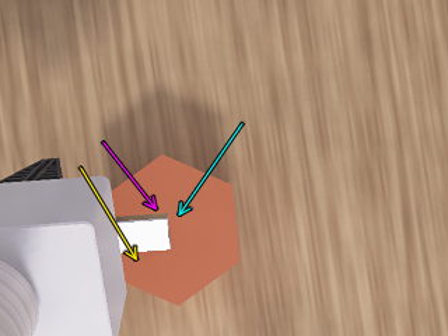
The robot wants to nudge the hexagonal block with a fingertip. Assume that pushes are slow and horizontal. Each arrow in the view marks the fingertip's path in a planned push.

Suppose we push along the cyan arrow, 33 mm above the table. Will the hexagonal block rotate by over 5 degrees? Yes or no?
No
